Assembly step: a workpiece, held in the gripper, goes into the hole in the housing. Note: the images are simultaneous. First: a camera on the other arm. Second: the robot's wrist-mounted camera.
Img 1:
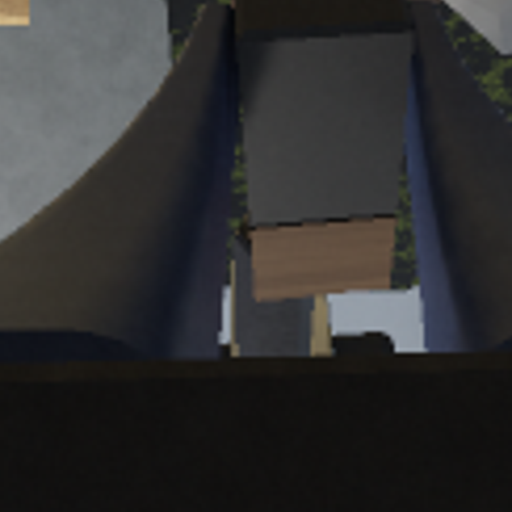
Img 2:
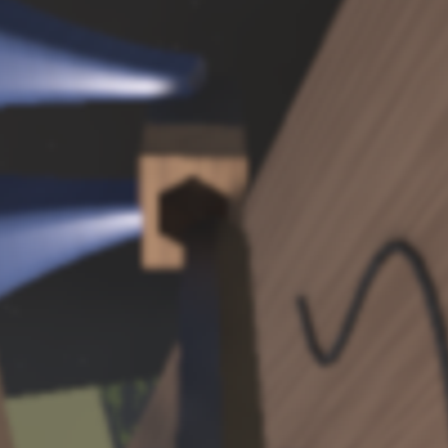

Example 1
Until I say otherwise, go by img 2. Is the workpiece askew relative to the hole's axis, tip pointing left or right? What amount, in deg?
0.5° left

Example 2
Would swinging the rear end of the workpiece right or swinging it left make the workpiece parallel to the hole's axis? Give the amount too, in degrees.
0.5° left

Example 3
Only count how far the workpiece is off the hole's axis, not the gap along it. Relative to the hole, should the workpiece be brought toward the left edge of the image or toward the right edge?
It should be brought toward the left edge.

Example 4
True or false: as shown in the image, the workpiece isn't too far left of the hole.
True

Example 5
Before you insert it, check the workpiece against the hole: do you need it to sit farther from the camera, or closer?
Closer

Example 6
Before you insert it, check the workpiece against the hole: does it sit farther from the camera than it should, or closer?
Farther
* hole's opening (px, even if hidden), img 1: [316, 244]
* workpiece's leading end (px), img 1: [277, 229]
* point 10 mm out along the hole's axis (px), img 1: [316, 294]
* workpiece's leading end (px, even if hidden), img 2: [214, 247]
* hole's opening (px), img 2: [193, 214]
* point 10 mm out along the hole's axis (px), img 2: [192, 246]
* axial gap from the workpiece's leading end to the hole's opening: 0 mm
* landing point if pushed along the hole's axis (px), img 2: [214, 246]
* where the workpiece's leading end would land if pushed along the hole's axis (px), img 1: [277, 227]

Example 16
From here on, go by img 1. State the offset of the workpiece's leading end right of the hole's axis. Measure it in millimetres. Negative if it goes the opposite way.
-4

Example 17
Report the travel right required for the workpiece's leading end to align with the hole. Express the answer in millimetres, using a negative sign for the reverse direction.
+4

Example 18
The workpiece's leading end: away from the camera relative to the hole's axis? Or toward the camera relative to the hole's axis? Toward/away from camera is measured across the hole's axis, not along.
away
